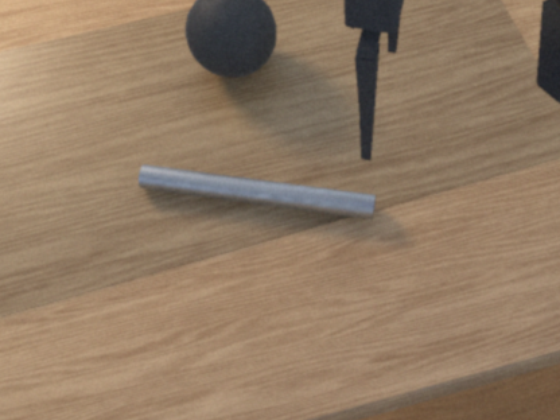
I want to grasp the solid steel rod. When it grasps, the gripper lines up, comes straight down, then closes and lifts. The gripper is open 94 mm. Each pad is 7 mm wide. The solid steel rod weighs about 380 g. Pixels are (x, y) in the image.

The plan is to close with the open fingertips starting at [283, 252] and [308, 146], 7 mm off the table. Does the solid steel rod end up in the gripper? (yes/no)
yes
